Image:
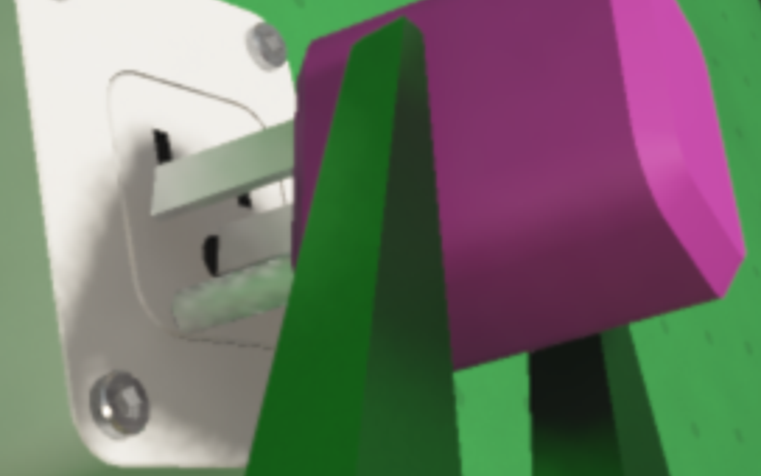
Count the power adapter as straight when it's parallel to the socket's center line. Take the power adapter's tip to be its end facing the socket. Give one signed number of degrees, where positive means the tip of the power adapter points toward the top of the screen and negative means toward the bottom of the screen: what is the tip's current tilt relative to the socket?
6.7

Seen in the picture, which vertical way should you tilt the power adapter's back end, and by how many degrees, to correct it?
Up, 6.7°

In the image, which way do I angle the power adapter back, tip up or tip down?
Tip down

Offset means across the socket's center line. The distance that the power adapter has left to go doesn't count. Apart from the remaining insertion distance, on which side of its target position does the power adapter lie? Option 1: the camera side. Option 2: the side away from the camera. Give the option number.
1

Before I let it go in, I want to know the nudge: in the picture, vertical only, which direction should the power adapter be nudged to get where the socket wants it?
Up

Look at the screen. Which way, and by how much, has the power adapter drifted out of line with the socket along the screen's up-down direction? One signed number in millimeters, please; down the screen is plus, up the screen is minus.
+4.1 mm

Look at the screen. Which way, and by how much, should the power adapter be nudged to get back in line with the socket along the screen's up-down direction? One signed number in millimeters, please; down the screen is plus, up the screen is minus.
-4.1 mm

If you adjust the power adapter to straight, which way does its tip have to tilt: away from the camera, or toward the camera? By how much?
Away from the camera, 8.0 degrees

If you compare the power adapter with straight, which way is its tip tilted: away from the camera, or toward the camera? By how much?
Toward the camera, 8.0 degrees

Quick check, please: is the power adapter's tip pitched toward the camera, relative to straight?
Yes

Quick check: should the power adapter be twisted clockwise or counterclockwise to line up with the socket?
counterclockwise
